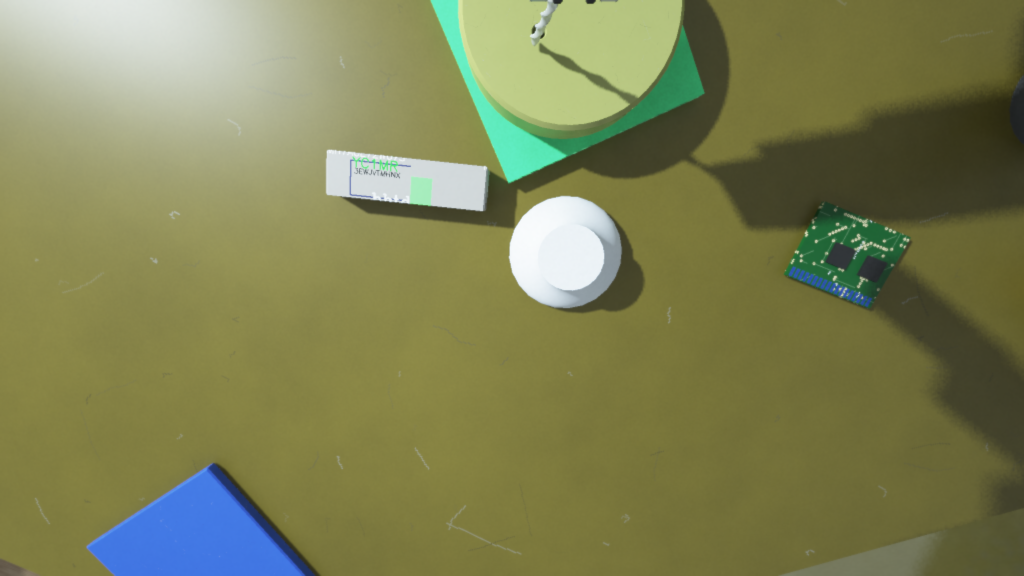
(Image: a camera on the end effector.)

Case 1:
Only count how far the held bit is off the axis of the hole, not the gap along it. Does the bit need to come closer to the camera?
No.
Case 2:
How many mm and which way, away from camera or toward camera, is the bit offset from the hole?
3 mm toward the camera.
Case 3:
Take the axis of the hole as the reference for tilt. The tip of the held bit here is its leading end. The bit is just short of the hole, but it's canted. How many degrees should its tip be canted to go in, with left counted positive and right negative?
-7.7°
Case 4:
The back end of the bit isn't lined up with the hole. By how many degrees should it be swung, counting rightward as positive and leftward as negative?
-7.7°
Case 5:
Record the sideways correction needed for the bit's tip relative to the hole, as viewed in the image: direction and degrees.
Right, 7.7°
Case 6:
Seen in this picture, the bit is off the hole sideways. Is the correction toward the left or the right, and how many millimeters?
Toward the right, 1 mm
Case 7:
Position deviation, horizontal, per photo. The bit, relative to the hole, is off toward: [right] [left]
Left
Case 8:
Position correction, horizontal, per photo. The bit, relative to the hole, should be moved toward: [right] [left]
Right
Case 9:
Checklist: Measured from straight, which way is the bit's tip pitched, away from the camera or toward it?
The tip is pitched 2.4° away from the camera.
